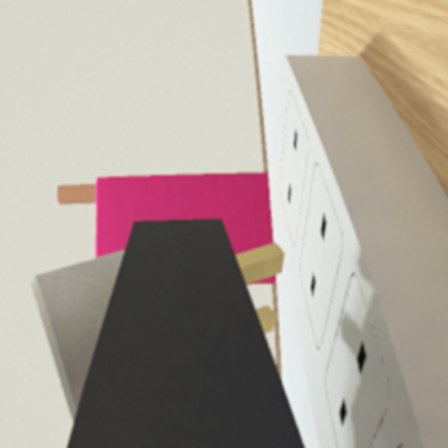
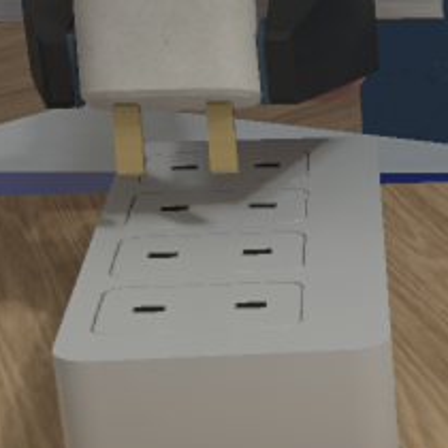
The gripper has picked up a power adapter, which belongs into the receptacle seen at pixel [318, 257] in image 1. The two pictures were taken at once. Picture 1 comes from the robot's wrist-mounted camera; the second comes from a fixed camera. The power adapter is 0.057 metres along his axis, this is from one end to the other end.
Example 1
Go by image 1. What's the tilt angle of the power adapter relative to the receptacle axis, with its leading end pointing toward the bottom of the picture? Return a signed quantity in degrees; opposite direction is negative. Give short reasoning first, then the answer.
Leading end at [276, 288]
50 mm back along its center line: [80, 352]
If it were straight, that would be at [73, 294]
The difference has a component of 53.3 px toward the bottom of the picture
At about 4.21 px/mm, that's 53.3 / 4.21 = 12.7 mm
Its tail end leans asin(12.7 / 50) = 15° that way, so its leading end points toward the top of the picture
Answer: -15
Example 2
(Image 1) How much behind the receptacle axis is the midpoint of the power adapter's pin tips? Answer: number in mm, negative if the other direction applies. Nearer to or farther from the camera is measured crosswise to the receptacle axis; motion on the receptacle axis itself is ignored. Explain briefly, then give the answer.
Image 1: leading end at [276, 288], receptacle at [318, 257]
Image 2: leading end at [178, 173], receptacle at [210, 253]
Let g be the gap along the axis, d the offset away from image 1's camera, and s the offset downward in image 1
s ≈ 7.9 mm
In image 1 it looks 10.6 mm out along the axis: 0.97 g + 0.23 d - 0.01 s = 10.6
In image 2 it looks -5.5 mm across the axis (right is positive): 0.65 d + 0.76 s = -5.5
Solving: g = 15.2 mm, d = -17.7 mm
Answer: -17.7
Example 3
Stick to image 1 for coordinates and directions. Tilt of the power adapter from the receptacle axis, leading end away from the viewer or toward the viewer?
Away
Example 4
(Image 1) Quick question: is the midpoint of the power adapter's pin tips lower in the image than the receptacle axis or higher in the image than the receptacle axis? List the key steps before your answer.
Leading end at [276, 288], receptacle at [318, 257]
Gap along the axis ≈ 15.2 mm
Pushed straight in, it lands at [335, 286]
Its miss has a component of 29.9 px toward the bottom of the picture
Scale that way ≈ 3.77 px/mm
Offset = 29.9 / 3.77 = 7.9 mm
Answer: Lower
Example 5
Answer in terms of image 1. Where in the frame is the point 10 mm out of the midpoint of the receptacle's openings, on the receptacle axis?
[283, 258]
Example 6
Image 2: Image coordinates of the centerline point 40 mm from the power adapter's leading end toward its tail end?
[165, 7]
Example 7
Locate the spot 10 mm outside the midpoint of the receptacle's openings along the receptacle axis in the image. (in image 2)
[205, 212]
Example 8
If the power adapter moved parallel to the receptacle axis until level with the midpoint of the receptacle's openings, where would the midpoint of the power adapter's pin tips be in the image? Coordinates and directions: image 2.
[185, 234]
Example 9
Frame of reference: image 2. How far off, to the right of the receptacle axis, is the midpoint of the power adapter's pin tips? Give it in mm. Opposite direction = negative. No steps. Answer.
-5.4
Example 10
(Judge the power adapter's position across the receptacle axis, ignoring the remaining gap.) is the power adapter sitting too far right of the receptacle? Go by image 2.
no
